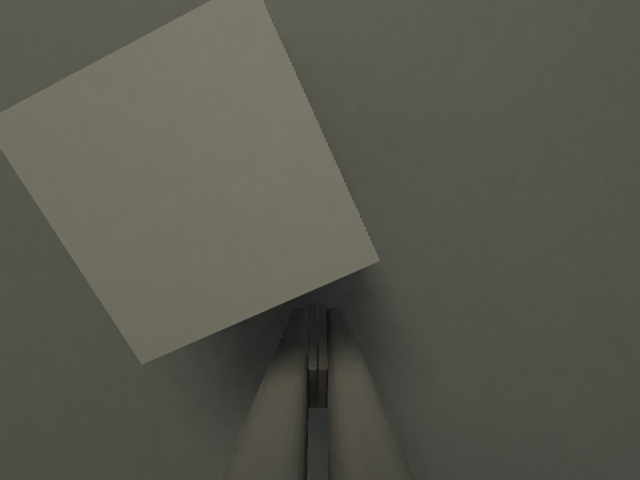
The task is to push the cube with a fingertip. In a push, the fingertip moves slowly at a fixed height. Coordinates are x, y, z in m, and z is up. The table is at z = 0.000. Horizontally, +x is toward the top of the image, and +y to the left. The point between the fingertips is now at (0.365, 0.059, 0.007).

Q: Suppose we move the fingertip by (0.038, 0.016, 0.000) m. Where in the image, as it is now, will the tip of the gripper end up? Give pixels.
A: (256, 199)

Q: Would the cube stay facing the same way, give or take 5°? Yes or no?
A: Yes

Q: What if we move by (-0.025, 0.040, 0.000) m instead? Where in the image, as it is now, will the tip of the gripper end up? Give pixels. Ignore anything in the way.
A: (189, 400)

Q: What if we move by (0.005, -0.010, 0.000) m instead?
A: (351, 310)
